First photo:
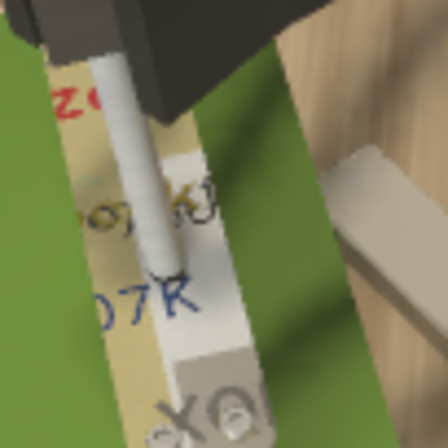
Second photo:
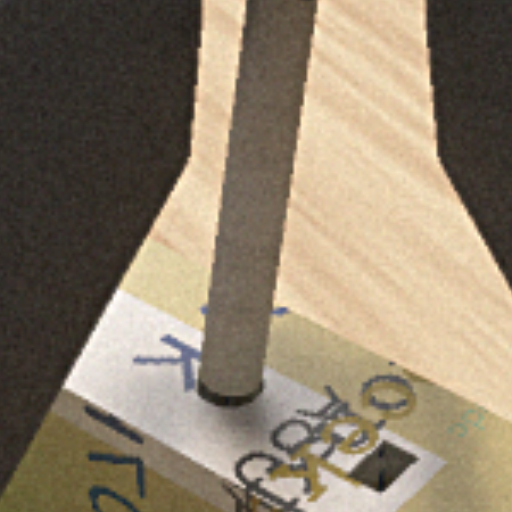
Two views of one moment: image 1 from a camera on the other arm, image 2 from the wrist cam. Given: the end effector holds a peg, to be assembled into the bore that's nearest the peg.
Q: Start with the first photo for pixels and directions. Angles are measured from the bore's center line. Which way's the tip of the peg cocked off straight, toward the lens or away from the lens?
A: Toward
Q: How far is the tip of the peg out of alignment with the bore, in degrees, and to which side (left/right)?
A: 4 degrees, right
